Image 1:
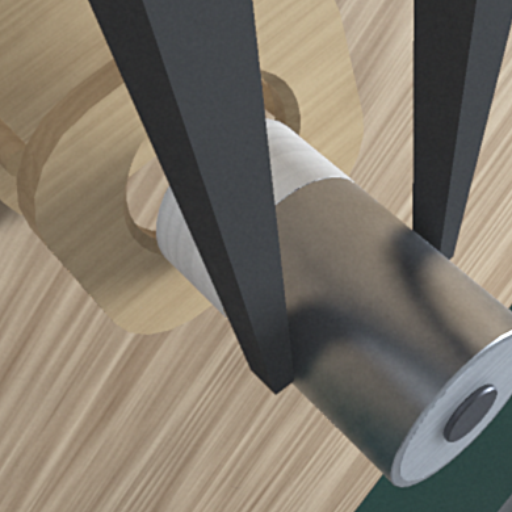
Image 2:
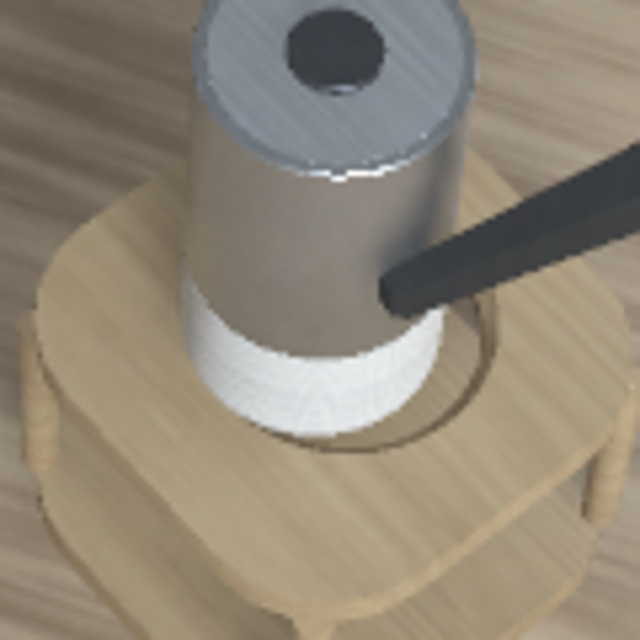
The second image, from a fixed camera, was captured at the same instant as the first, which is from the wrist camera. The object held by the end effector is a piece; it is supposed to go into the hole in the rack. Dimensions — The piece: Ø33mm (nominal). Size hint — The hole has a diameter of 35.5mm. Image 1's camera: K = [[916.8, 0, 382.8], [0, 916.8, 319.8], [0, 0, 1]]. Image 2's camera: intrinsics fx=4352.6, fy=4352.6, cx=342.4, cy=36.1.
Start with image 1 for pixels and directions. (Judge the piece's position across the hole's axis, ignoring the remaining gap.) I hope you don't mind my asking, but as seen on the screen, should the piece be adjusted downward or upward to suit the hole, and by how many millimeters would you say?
Upward, 2.3 mm
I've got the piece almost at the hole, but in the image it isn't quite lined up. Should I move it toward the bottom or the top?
top
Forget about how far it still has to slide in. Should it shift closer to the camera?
Yes
